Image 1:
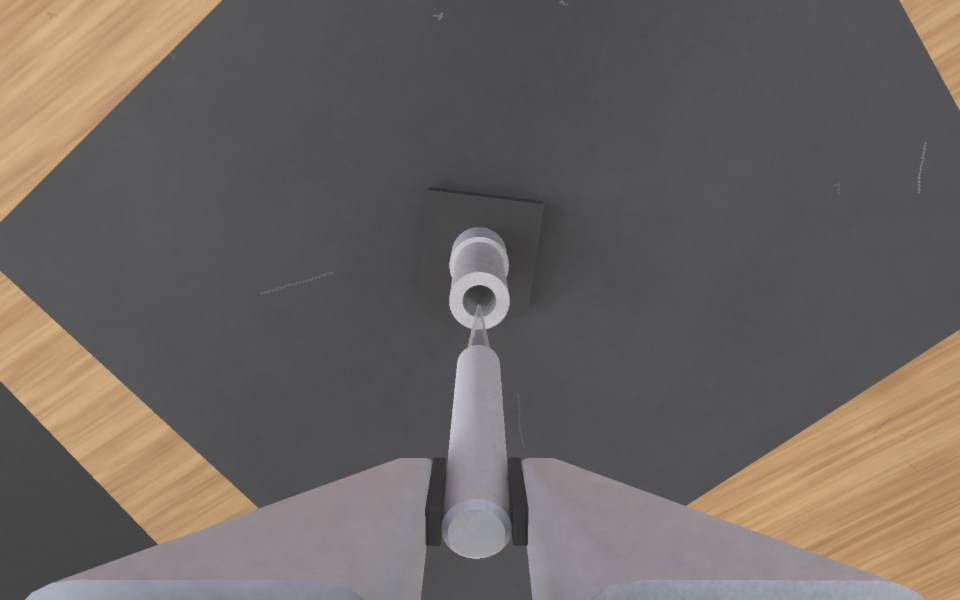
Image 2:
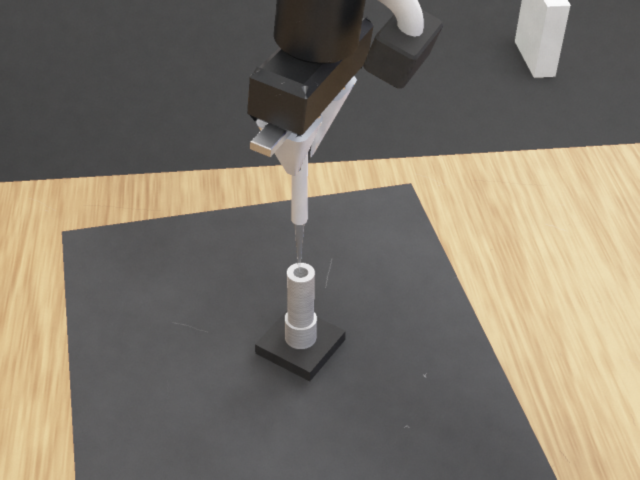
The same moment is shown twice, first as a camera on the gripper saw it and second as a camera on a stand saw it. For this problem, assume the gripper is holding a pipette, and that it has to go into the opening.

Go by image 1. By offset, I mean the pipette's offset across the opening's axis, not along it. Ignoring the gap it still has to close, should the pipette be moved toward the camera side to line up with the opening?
Yes
